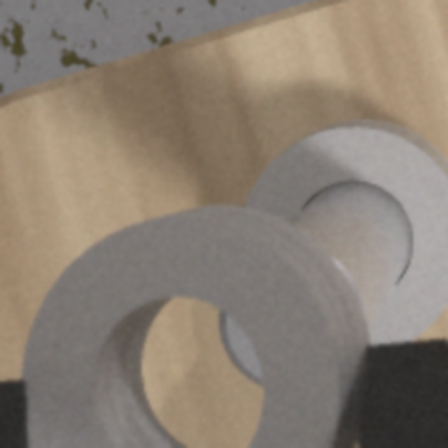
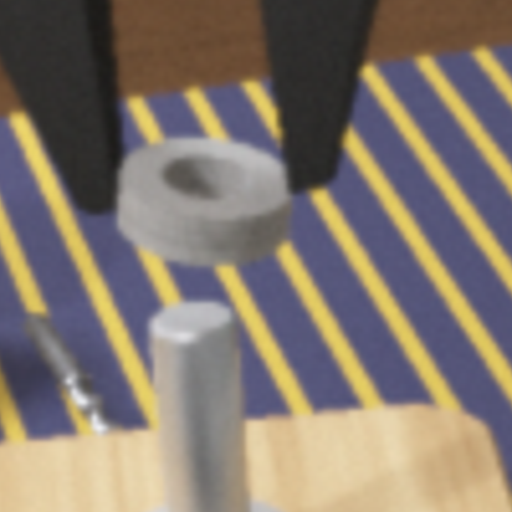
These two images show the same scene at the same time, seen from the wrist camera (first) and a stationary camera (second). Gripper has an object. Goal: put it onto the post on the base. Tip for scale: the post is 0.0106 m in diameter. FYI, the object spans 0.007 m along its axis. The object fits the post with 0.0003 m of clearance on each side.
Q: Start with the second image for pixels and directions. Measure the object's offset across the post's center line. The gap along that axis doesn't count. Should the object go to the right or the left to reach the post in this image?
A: The left

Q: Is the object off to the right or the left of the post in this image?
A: The right

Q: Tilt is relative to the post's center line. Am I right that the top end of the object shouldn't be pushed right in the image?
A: Yes

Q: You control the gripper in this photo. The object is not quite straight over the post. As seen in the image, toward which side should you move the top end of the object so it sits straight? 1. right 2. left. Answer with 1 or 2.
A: 2

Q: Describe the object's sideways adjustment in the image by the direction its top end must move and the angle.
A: Left, 9.5°

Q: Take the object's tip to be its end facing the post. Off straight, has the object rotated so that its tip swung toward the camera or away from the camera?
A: Away from the camera

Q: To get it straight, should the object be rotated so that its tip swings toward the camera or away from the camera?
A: Toward the camera

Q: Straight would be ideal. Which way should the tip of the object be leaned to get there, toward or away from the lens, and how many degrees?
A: Toward the lens, 5.4°
